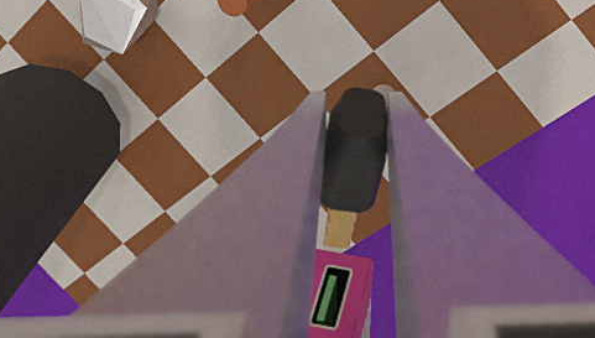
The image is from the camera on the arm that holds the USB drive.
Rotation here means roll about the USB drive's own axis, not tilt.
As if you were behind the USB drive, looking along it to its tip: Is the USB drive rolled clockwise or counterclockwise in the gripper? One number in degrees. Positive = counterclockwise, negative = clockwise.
-3
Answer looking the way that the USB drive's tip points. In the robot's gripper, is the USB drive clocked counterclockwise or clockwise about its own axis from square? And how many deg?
clockwise, 3°
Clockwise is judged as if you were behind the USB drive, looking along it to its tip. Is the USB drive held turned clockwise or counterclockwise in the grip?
clockwise
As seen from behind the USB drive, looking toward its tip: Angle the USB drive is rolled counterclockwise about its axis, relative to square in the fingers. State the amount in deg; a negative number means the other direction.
-3
